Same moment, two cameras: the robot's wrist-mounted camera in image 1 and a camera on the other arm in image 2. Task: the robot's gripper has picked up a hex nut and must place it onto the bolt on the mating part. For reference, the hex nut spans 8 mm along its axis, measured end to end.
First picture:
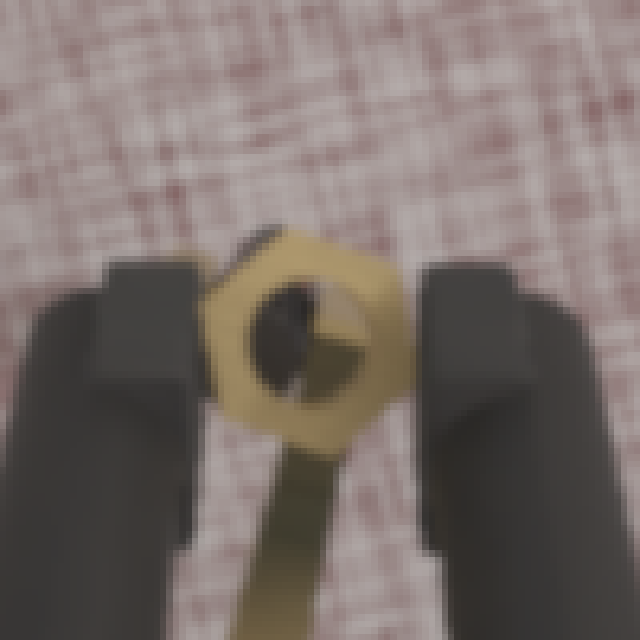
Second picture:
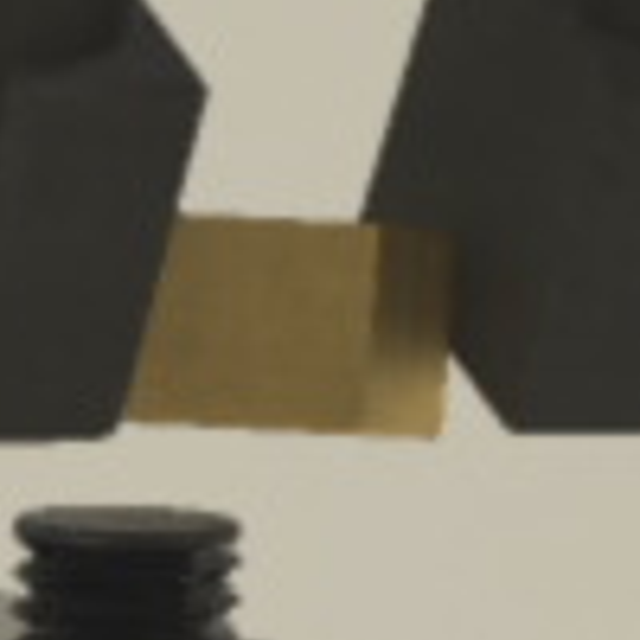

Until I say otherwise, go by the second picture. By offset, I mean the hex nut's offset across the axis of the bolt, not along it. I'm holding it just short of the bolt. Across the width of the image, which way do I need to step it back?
To the left.

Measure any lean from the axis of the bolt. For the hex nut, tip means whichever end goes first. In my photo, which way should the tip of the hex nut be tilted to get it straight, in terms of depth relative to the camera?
Away from the camera

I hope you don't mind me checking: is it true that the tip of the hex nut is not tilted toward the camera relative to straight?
No

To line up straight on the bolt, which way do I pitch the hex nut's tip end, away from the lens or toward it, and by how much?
Away from the lens, 5°

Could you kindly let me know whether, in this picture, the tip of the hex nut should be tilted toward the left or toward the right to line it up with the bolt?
The tip should be tilted toward the right.

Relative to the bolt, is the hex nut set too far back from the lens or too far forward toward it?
Too far back from the lens, 4.0 mm.
